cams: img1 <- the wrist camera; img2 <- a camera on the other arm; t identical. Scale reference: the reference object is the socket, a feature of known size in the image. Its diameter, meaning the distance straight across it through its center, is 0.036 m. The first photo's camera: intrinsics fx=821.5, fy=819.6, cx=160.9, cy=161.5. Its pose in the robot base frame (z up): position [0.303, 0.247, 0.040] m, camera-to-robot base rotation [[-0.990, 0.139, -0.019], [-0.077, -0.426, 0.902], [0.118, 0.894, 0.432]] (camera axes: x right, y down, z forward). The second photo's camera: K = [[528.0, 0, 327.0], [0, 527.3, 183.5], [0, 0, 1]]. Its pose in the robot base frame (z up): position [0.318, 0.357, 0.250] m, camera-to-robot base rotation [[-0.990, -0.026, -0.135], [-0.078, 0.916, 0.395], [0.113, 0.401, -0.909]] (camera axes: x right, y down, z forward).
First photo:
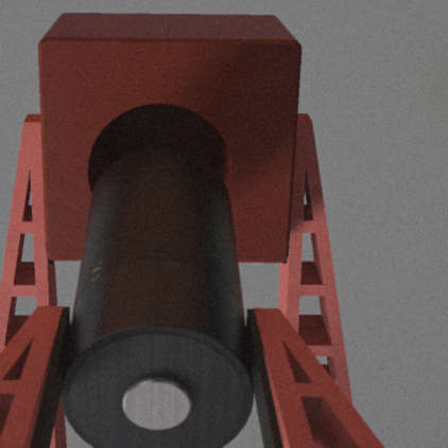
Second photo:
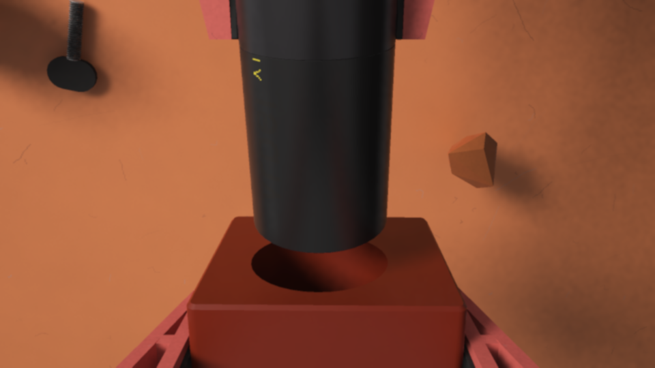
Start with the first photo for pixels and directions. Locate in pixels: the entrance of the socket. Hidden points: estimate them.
(159,173)
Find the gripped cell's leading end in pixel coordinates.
(160,208)
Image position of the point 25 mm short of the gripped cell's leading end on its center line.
(159,272)
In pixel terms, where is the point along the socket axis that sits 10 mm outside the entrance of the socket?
(159,187)
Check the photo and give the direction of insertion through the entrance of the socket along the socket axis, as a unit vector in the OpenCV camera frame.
[0.00, -0.32, 0.95]
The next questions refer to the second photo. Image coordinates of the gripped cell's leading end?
(320,216)
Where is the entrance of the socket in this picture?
(319,259)
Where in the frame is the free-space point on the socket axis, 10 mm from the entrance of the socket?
(319,224)
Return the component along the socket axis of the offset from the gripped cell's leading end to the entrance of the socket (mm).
13.6
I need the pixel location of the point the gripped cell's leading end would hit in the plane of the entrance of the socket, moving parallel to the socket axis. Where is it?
(320,266)
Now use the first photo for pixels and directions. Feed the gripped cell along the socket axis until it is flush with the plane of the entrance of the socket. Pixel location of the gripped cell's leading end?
(161,188)
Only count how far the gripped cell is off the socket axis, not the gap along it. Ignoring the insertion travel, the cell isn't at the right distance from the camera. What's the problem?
It's too far from the camera.
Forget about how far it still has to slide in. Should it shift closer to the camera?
Yes
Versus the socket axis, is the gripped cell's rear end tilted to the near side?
no
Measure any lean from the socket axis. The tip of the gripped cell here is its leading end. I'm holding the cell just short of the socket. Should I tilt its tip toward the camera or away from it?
Away from the camera.
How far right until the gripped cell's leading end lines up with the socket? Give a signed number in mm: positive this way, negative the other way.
-0.4
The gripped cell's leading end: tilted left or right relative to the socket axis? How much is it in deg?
0 degrees
